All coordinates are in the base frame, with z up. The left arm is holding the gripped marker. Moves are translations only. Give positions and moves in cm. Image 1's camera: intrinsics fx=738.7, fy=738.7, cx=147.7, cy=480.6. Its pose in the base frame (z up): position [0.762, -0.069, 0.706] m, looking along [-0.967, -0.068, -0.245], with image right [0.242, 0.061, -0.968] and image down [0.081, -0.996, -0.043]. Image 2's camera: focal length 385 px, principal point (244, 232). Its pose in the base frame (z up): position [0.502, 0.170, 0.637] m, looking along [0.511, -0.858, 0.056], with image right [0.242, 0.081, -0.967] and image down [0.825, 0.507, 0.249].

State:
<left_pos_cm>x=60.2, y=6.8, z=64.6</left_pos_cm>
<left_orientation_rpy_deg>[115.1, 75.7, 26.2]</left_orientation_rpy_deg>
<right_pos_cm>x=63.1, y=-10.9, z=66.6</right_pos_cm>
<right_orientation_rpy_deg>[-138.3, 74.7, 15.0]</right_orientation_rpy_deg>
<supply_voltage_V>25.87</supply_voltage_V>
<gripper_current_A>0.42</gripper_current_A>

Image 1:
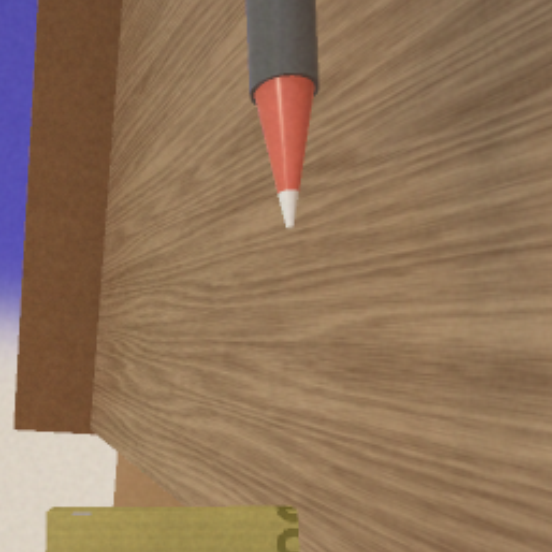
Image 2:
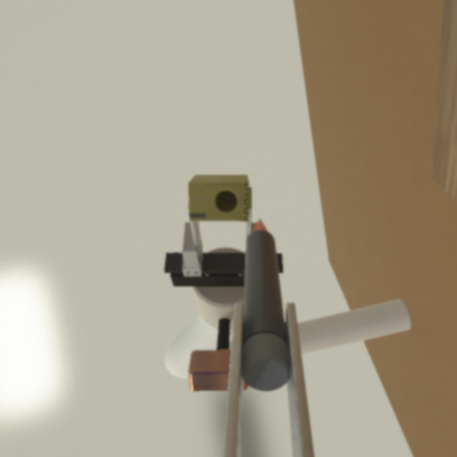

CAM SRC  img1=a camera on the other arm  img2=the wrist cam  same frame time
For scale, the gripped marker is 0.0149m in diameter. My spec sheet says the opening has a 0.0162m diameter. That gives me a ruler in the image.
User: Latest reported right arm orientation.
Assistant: [-138.3, 74.7, 15.0]
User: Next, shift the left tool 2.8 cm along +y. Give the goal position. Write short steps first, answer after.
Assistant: Now at x=60.2, y=6.8, z=64.6
Move by x=0.0, y=2.8, z=0.0
x: 60.2 + 0.0 = 60.2
y: 6.8 + 2.8 = 9.6
z: 64.6 + 0.0 = 64.6
So: x=60.2, y=9.6, z=64.6
